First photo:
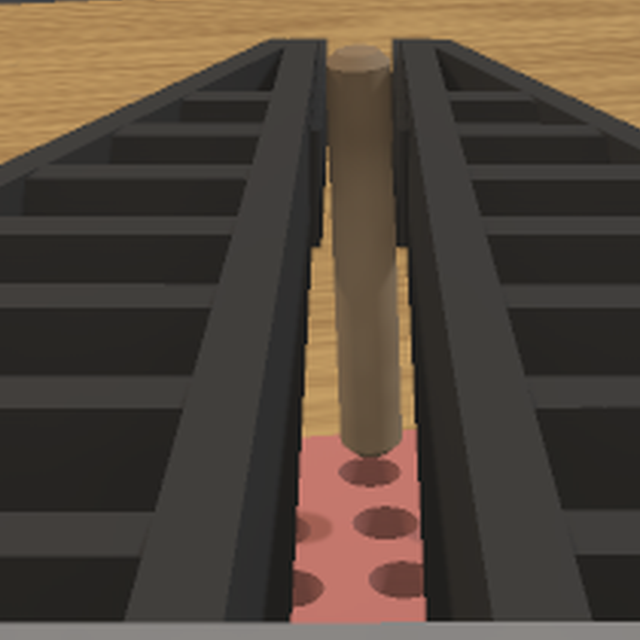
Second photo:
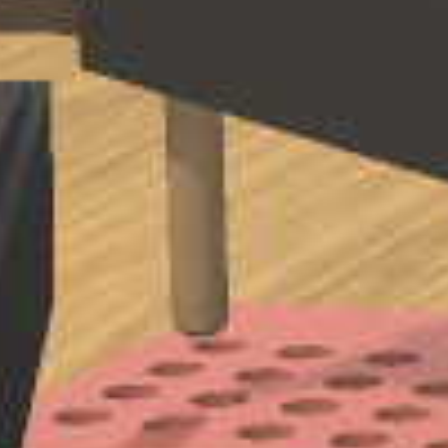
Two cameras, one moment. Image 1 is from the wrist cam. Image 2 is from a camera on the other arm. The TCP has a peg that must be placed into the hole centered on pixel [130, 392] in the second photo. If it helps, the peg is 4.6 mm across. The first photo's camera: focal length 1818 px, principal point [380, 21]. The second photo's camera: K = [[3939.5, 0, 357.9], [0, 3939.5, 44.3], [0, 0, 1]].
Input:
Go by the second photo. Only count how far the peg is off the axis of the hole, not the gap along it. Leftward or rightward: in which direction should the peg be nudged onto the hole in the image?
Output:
Leftward

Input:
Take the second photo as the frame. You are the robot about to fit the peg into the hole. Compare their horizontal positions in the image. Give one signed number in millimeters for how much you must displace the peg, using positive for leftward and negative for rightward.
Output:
+5.9 mm

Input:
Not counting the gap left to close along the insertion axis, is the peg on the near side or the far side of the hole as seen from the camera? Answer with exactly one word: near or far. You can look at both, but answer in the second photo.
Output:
near

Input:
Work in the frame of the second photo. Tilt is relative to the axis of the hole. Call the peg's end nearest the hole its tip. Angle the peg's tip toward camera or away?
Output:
toward

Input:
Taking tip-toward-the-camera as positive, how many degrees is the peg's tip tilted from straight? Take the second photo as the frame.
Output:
-3 degrees

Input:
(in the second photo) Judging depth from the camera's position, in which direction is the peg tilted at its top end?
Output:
Toward the camera's position
